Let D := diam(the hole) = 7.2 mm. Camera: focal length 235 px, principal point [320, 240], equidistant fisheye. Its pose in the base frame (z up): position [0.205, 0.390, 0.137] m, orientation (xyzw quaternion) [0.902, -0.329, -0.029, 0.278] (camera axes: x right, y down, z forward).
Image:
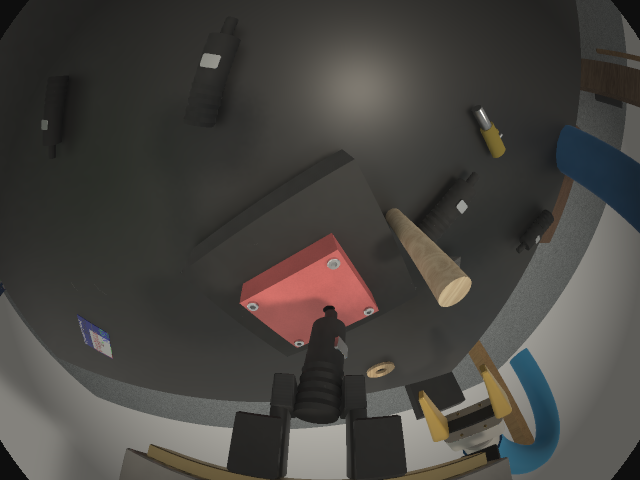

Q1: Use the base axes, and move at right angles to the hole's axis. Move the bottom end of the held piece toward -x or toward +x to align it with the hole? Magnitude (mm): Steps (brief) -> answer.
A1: Move to the right ≈ -0.9 mm, along [0.88, -0.48, 0.00]
Move further from the camera ≈ 4.4 mm, along [-0.48, -0.88, 0.00]
x: -0.9 × 0.88 + 4.4 × -0.48 = -2.9 mm
Answer: 2.9 mm -x
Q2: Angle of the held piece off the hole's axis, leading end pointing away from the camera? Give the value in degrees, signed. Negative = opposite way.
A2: 8
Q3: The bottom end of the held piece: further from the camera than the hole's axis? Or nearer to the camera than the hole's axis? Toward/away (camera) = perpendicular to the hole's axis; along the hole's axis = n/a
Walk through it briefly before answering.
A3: Leading end at [331, 313], hole at [328, 309]
Gap along the axis ≈ 7.1 mm
Pushed straight in, it lands at [329, 304]
Its miss has a component of 4.8 px nearer to the camera
Scale that way ≈ 1.11 px/mm
Offset = 4.8 / 1.11 = 4.3 mm
Answer: Nearer
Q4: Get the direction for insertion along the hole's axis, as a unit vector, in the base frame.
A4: [0.00, 0.00, -1.00]
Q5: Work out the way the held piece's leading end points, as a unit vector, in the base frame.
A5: [0.14, -0.23, -0.96]
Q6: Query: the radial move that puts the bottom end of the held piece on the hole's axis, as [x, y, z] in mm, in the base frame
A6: [-2.9, -3.4, 0.0]
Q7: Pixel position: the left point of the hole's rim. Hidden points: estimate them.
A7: [322, 310]
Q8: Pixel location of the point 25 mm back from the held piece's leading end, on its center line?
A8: [326, 348]
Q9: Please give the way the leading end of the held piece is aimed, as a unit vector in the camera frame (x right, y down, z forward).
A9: [0.13, -0.44, 0.89]
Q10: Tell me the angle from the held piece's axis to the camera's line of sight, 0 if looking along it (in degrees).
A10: 44
